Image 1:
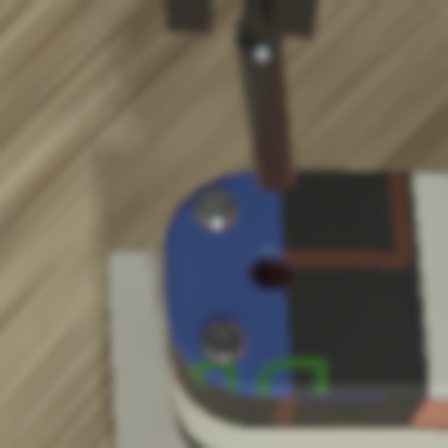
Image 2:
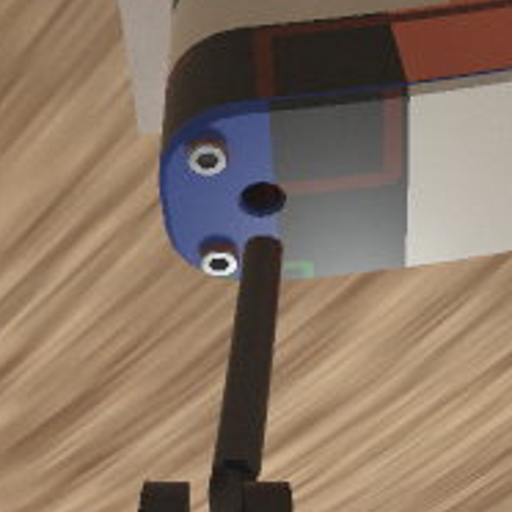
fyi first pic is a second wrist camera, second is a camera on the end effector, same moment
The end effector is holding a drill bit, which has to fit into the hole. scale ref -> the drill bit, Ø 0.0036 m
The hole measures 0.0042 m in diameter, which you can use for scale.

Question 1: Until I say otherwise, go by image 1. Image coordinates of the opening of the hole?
(270, 269)
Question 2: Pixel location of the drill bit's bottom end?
(275, 178)
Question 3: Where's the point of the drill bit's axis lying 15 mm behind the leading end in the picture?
(266, 102)
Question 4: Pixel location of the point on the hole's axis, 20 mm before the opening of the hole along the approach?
(282, 186)
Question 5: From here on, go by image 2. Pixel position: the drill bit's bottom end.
(263, 245)
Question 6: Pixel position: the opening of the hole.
(261, 199)
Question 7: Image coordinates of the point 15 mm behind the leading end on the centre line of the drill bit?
(249, 369)
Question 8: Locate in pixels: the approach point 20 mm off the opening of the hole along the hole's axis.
(267, 341)
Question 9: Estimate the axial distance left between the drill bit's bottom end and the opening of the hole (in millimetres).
12.1
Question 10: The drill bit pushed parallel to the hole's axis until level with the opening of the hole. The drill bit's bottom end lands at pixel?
(260, 165)
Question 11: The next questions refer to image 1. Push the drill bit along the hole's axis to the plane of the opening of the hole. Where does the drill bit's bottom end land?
(268, 228)
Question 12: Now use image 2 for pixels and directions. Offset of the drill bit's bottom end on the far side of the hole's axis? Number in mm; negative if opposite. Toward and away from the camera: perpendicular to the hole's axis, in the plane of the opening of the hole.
-4.8
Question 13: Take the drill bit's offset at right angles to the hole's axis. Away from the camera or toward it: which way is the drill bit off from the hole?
toward
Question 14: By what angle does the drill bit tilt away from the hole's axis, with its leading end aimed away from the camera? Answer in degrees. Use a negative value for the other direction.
-0.3
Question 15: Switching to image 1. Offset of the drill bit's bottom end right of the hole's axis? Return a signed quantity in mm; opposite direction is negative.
-0.7
